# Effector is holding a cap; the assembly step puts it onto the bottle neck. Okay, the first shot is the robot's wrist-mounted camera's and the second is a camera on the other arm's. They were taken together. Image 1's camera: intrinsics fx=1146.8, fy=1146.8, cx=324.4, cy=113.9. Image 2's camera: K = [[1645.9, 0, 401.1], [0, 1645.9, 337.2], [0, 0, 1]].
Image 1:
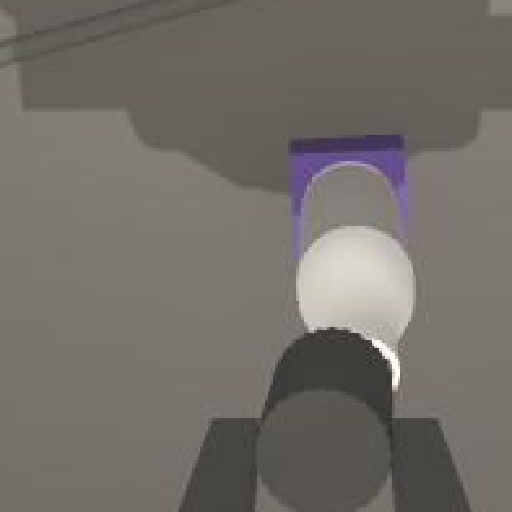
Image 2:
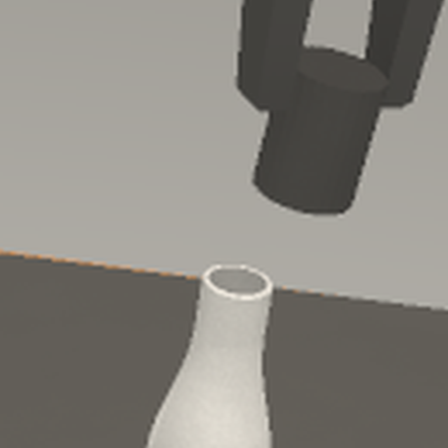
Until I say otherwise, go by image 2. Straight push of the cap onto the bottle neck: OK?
No. Tilt the cap's tail end 5° to the left, pivoting on its leading end. Shift the cap 7.6 mm to the left and 4.0 mm further from the camera. Then push it straight on.
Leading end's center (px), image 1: (333, 384)
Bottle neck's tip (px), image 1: (362, 373)
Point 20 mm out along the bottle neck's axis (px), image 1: (367, 438)
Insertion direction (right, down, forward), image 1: [0.00, -0.21, 0.98]
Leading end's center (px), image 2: (302, 190)
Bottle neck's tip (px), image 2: (238, 280)
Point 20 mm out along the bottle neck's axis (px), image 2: (256, 167)
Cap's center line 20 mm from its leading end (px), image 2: (336, 71)
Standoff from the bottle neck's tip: 19.3 mm
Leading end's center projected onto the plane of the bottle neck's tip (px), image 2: (282, 300)
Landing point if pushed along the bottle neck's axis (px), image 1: (332, 328)
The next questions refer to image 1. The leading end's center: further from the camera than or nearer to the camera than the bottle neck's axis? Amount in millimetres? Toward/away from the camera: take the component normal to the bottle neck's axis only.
Nearer, 7.5 mm
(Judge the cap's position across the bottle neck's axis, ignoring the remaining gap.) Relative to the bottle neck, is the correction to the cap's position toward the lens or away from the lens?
Away from the lens
